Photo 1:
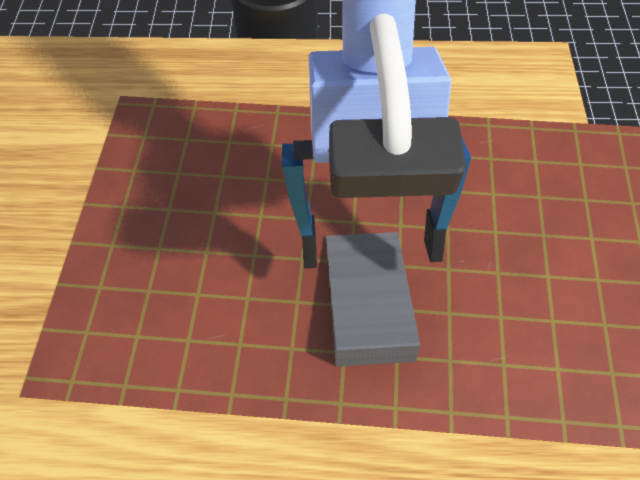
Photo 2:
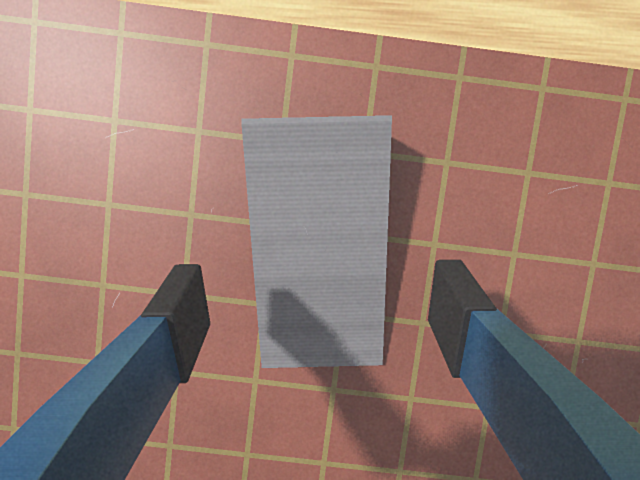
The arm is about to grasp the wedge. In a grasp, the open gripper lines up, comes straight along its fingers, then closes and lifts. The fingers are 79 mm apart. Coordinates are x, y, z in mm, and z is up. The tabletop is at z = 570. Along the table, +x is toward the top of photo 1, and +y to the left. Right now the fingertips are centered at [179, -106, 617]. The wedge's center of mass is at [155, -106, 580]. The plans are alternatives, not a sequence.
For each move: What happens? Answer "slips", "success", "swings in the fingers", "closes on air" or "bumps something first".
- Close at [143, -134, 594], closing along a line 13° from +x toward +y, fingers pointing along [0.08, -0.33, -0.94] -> slips
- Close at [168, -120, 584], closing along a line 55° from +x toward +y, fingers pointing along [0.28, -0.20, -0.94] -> bumps something first
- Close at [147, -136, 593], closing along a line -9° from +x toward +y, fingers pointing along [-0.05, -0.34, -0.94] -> slips
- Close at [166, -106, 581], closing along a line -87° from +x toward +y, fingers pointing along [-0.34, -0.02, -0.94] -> success
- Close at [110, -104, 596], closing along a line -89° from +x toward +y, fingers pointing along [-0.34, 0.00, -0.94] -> success
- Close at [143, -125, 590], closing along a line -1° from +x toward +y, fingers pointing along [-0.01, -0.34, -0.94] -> slips
